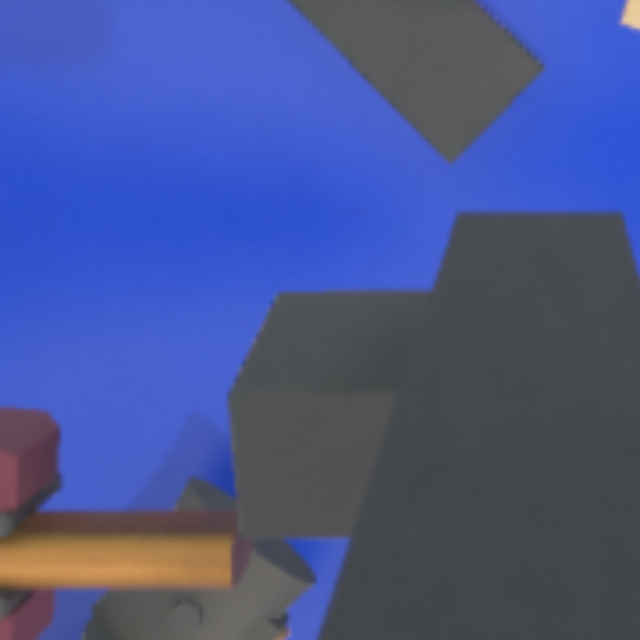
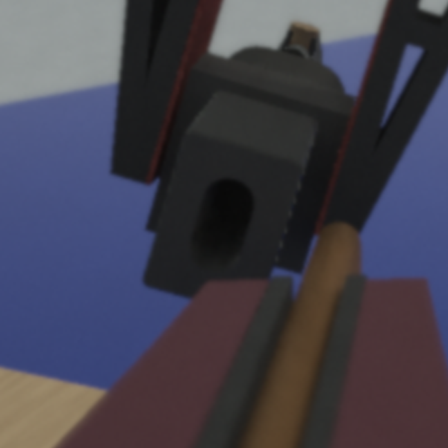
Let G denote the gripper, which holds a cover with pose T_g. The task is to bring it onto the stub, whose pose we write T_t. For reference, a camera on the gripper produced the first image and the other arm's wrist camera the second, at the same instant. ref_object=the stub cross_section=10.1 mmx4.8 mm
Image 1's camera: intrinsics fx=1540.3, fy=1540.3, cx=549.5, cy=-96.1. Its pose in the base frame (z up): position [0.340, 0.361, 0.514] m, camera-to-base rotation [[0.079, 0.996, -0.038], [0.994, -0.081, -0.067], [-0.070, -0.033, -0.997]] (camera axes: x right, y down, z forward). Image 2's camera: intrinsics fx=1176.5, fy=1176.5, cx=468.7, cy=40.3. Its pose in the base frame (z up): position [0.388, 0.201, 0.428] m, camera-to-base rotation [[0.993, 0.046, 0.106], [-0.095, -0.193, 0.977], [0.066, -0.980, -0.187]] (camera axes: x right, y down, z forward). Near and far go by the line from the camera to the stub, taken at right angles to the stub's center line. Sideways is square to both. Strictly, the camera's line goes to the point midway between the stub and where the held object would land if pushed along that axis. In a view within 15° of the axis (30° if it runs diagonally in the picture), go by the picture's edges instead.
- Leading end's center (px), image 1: (259, 408)
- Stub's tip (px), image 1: (242, 547)
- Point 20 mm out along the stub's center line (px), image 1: (470, 547)
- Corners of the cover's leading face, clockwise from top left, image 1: (277, 287), (288, 420), (239, 543), (225, 393)
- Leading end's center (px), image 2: (221, 225)
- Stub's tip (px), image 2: (339, 268)
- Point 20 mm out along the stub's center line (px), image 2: (353, 218)
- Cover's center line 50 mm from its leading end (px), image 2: (276, 114)
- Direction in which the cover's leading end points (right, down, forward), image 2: [0.04, 0.18, -0.98]
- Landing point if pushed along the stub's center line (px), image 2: (218, 230)
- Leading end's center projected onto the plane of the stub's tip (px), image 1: (235, 408)
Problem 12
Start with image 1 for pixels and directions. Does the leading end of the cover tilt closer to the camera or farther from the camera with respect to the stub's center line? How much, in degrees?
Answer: Farther, 3.6 degrees
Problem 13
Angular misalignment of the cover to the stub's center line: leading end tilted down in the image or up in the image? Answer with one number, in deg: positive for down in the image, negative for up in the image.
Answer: 0.4
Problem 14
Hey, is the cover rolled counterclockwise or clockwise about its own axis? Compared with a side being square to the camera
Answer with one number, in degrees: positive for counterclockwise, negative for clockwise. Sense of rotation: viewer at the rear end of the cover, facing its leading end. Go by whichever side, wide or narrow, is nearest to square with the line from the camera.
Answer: 30.1
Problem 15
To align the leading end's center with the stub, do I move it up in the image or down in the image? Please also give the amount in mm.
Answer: Down, 11.3 mm
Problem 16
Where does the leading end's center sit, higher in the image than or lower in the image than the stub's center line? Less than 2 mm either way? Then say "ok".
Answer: Higher
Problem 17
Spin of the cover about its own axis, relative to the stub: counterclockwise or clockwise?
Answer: Counterclockwise
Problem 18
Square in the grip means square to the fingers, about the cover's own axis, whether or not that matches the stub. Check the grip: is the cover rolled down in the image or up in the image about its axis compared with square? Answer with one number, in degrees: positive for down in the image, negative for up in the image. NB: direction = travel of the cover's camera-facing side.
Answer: 0.1
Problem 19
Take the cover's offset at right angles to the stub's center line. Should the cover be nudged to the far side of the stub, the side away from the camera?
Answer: Yes
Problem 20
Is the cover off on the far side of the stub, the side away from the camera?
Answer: No
